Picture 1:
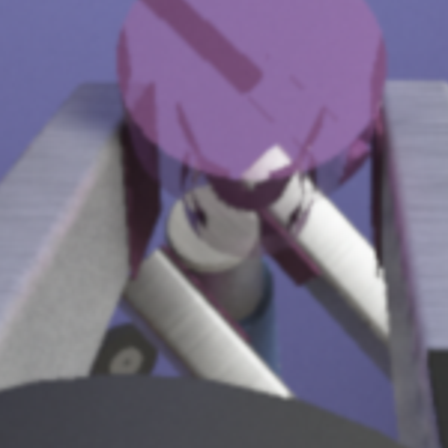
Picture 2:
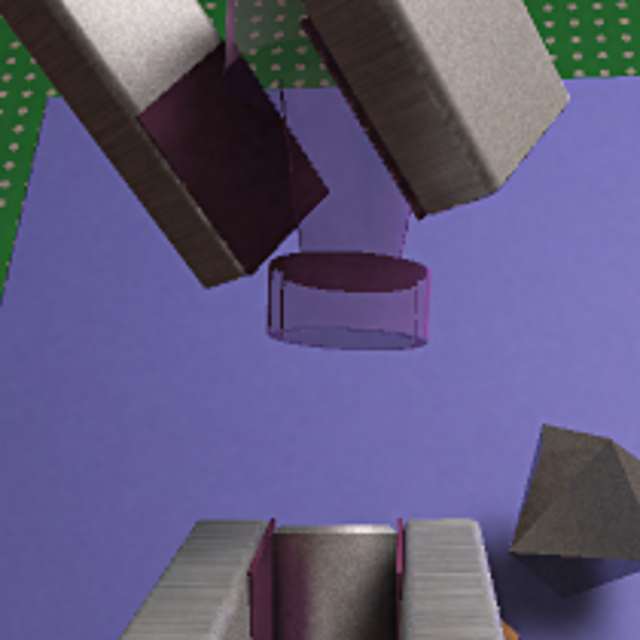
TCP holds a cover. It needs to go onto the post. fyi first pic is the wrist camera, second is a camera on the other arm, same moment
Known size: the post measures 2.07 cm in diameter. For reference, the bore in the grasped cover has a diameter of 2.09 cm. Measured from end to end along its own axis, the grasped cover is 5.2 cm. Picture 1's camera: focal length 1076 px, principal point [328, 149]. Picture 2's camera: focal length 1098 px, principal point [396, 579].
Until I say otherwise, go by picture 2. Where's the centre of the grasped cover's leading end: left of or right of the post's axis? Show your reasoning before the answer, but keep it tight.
Leading end at [347, 339], post at [335, 526]
Gap along the axis ≈ 28.6 mm
Pushed straight on, it lands at [348, 525]
Its miss has a component of 12.9 px right
Scale that way ≈ 6.25 px/mm
Offset = 12.9 / 6.25 = 2.1 mm
Answer: Right
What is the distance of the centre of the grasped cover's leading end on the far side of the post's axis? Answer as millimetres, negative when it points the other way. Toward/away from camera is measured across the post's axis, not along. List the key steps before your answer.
Picture 2: leading end at [347, 339], post at [335, 526]
Picture 1: leading end at [248, 197], post at [210, 225]
Let g be the gap along the axis, d the offset away from picture 2's camera, and s the offset to the right in picture 2
s ≈ 2.1 mm
In picture 2 it looks 28.7 mm out along the axis: 1.0 g - 0.01 d = 28.7
In picture 1 it looks 3.6 mm out along the axis: 0.38 g + 0.75 d + 0.54 s = 3.6
Solving: g = 28.6 mm, d = -11.2 mm
Answer: -11.2
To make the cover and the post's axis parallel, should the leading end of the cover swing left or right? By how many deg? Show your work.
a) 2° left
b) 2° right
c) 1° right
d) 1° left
Leading end at [347, 339]
30 mm back along its center line: [355, 140]
If it were straight, that would be at [347, 142]
The difference has a component of 8.8 px right
At about 6.56 px/mm, that's 8.8 / 6.56 = 1.3 mm
Its back end leans asin(1.3 / 30) = 2° that way, so its leading end points left
Answer: b
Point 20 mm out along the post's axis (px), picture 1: [203, 188]
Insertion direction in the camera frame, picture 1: [-0.02, 0.43, 0.90]
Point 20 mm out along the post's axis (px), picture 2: [334, 404]
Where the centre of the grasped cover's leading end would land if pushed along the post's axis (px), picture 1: [254, 249]
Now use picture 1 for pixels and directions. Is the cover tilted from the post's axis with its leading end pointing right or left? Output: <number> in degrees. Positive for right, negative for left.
-3
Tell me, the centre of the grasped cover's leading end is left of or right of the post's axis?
Right
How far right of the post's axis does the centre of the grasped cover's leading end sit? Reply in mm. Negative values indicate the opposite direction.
+8.4
